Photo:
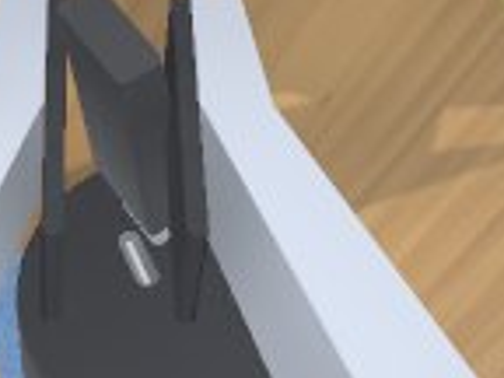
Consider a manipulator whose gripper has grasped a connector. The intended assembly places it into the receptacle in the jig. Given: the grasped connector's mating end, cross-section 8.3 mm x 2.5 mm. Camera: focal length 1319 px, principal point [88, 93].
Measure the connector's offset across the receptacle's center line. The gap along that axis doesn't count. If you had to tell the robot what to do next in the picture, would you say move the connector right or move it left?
I'd say move it left.
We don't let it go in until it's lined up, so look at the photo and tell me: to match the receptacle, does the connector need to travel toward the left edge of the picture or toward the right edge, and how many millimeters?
Toward the left edge, 0.8 mm
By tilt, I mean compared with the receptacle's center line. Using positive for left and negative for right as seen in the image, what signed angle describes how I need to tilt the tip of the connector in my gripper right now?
7°
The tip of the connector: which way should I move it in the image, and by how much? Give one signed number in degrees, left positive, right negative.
7°
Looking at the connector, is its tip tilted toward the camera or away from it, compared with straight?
away
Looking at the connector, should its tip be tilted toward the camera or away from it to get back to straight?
toward
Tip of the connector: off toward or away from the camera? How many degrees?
Away, 7°
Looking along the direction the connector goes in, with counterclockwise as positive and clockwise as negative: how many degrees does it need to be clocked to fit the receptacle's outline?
-10°
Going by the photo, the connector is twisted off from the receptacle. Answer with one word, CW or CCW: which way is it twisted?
CCW
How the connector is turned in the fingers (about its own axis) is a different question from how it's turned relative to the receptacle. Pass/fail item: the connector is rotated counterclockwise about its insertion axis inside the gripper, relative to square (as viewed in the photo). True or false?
True
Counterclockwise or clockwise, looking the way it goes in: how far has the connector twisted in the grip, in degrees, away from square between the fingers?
counterclockwise, 32 degrees
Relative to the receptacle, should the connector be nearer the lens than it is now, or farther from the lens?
Farther
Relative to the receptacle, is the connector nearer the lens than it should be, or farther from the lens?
Nearer
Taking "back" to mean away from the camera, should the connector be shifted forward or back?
back
